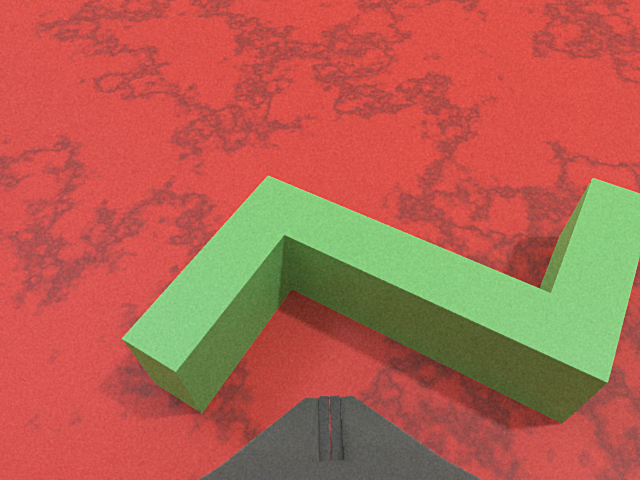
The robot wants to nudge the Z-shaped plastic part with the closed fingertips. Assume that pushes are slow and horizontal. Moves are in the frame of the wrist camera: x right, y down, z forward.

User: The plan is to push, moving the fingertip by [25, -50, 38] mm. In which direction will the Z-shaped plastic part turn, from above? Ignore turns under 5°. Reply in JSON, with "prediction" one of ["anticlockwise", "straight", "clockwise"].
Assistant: {"prediction": "clockwise"}

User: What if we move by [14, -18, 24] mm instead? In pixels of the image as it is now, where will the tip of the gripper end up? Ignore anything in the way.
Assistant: [374, 318]
